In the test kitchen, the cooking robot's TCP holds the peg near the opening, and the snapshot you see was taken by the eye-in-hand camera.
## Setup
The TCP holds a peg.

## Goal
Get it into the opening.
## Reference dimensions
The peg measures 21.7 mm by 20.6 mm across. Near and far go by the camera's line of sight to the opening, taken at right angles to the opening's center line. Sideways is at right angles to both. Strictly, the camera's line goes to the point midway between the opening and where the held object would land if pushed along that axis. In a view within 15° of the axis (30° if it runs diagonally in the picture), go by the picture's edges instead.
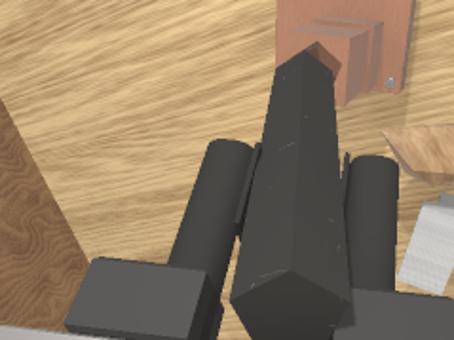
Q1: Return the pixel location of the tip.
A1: [304, 78]
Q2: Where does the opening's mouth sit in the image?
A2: [315, 69]
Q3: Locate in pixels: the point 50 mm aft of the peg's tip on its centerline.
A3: [300, 142]
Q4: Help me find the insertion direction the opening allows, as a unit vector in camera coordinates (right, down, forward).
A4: [0.27, -0.39, 0.88]
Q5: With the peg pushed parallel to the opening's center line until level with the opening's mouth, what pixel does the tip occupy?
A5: [316, 71]
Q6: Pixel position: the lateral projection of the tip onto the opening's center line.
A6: [303, 76]
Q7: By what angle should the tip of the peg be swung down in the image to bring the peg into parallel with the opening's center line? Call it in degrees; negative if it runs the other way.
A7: 18
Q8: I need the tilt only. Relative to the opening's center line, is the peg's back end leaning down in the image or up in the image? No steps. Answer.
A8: Down
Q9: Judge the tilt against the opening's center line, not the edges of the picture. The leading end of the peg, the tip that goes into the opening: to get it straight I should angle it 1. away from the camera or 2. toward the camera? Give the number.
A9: 2
